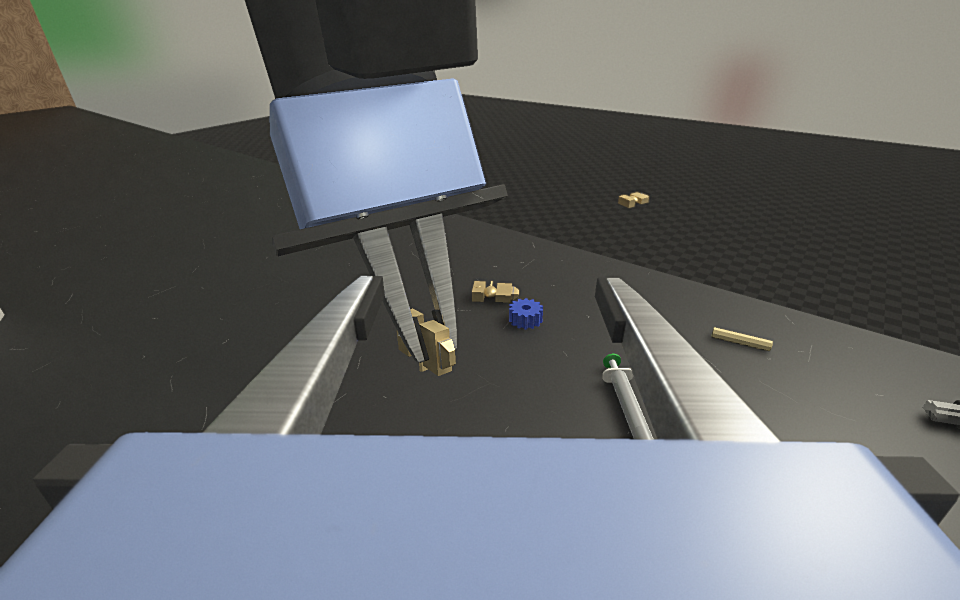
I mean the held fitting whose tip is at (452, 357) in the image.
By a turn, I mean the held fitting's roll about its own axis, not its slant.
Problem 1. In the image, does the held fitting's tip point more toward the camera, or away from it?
toward

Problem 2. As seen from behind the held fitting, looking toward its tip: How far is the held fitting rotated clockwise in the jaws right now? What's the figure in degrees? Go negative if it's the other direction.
-6
